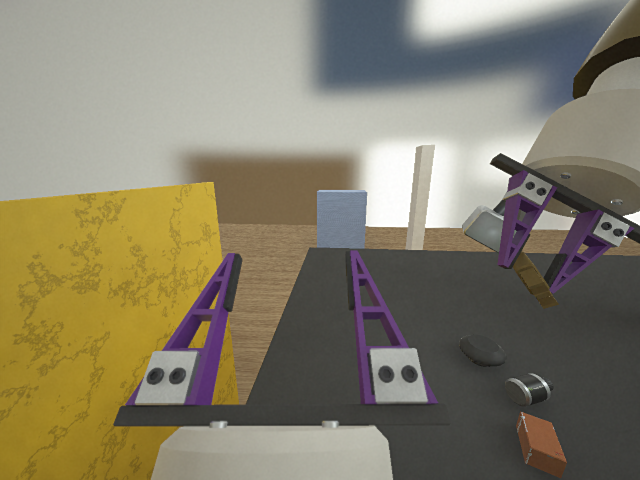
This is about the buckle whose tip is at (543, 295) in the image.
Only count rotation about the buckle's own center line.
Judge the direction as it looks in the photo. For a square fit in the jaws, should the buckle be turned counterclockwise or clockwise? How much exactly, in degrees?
24° counterclockwise
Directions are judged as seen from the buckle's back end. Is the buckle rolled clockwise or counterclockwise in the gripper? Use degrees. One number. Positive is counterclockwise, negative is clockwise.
24
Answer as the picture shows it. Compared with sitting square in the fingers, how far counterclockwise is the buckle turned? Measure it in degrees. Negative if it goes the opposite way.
-24
